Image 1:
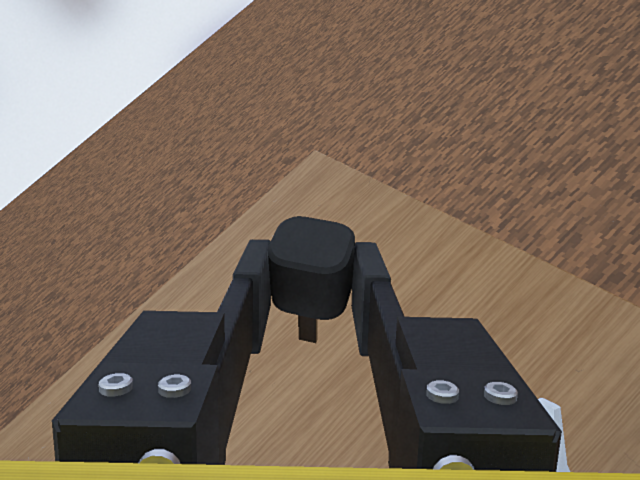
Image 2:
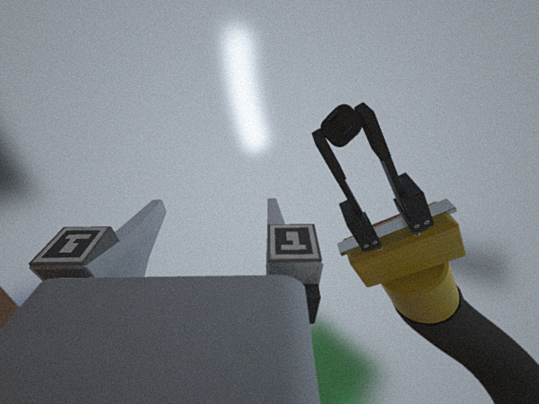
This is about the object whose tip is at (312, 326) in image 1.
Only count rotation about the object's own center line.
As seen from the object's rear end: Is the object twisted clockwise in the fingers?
yes

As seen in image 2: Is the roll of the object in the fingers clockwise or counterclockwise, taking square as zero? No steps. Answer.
counterclockwise
